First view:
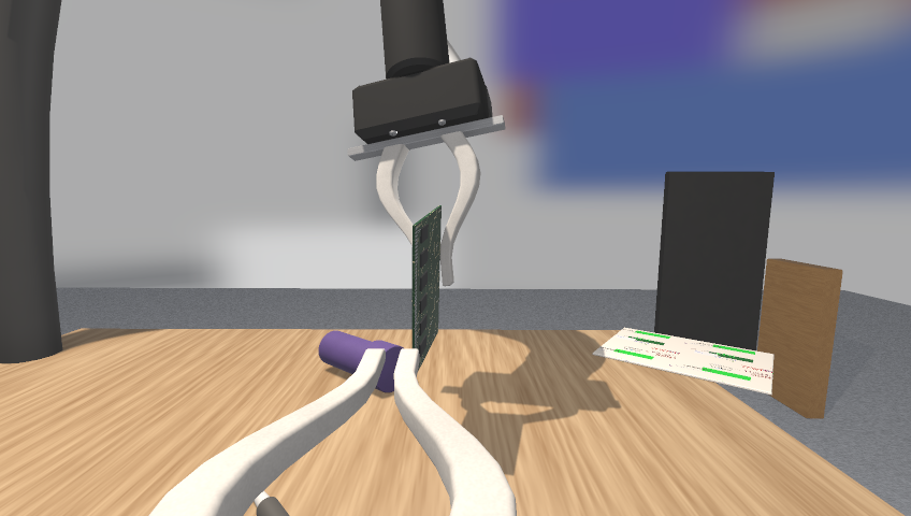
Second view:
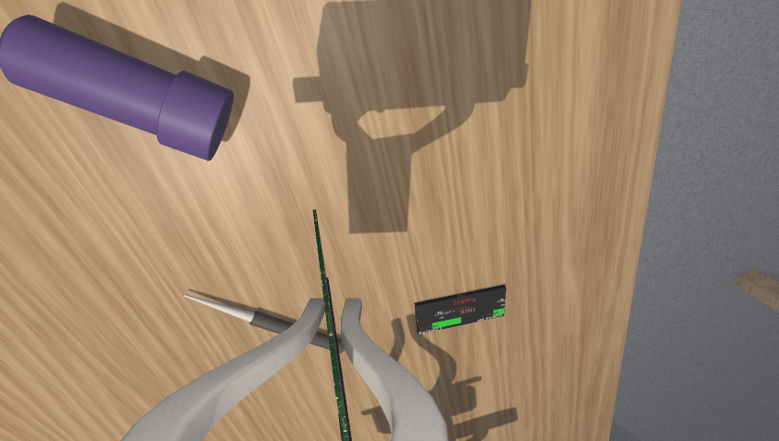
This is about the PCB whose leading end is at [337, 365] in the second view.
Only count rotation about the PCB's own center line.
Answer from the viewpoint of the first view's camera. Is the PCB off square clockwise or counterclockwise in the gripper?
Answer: clockwise

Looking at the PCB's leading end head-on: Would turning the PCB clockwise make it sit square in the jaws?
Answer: no

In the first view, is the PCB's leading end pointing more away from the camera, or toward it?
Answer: toward
